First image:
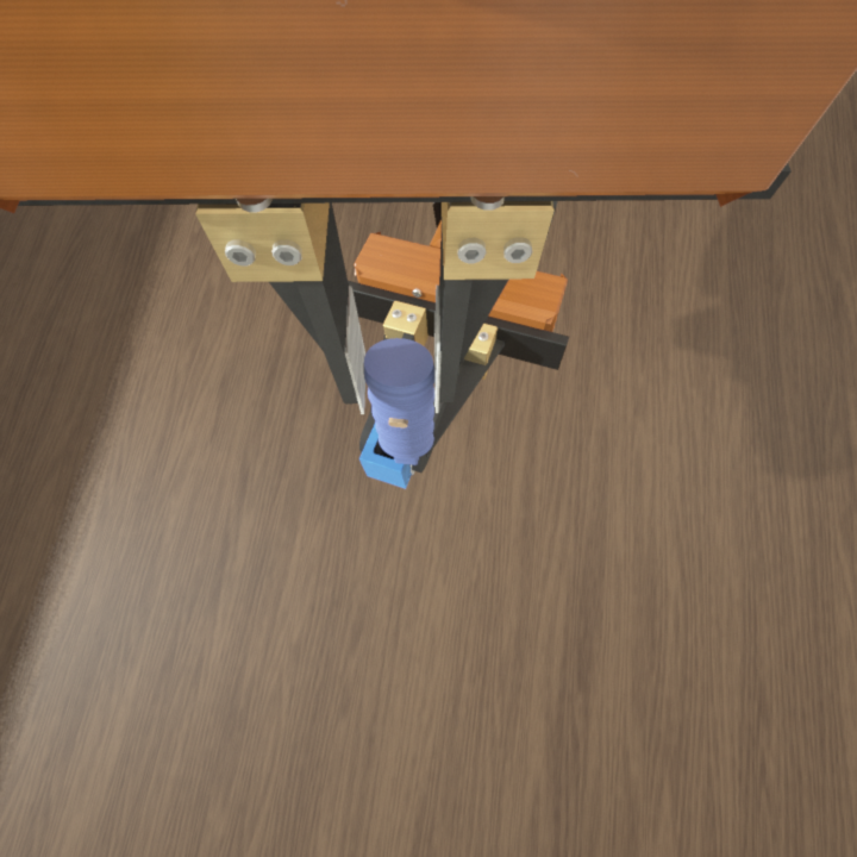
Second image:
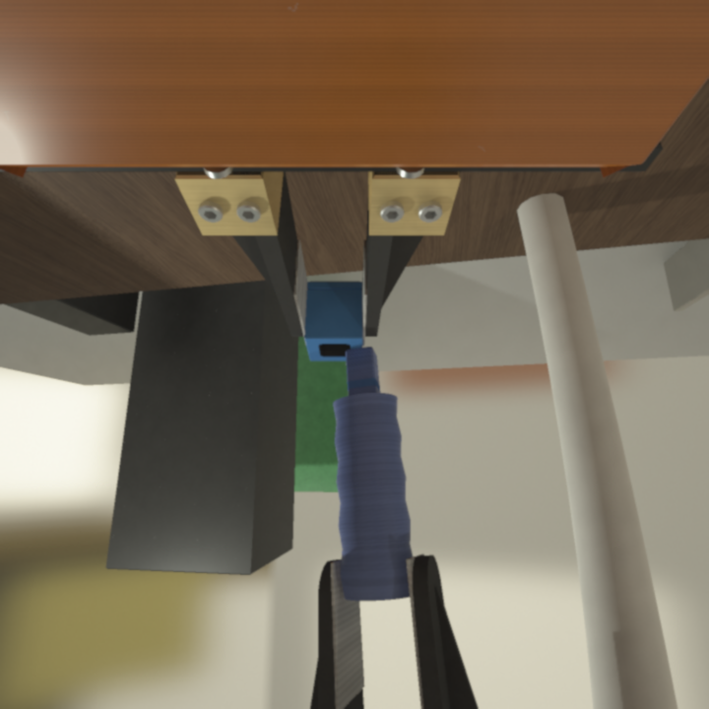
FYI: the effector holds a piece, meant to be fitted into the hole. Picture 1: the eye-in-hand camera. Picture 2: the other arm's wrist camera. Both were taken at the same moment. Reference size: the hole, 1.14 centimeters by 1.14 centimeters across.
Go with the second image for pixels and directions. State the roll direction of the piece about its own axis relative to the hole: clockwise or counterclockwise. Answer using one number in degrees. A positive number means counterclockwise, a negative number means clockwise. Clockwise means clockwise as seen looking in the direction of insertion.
13.5

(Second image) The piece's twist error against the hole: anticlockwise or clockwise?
The twist error is anticlockwise.

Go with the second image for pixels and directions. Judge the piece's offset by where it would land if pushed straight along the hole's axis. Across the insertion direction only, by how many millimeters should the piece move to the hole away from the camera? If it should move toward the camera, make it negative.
-1.0 mm

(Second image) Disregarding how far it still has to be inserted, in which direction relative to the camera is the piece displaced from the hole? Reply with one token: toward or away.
away

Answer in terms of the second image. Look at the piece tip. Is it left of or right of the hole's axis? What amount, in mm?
Right, 9.7 mm

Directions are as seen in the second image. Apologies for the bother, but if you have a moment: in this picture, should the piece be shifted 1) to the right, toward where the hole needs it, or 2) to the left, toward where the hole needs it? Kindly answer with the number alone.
2
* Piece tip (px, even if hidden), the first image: [407, 453]
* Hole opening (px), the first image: [388, 445]
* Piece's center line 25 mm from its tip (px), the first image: [405, 431]
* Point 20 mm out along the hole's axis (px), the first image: [382, 426]
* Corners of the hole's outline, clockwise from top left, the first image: [381, 430], [404, 438], [395, 460], [371, 453]
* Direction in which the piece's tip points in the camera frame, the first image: [0.00, 0.40, 0.92]
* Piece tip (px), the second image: [361, 353]
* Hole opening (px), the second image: [334, 350]
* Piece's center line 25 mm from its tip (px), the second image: [366, 419]
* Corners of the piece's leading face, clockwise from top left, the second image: [345, 350], [371, 346], [376, 356], [352, 359]
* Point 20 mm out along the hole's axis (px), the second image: [333, 403]
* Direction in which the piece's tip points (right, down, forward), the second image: [-0.06, -0.91, 0.40]
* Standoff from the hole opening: 0.5 mm
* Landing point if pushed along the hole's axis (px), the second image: [361, 351]
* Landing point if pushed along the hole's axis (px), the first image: [407, 454]

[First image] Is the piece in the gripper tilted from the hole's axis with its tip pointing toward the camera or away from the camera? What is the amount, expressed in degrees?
Away, 2.3°
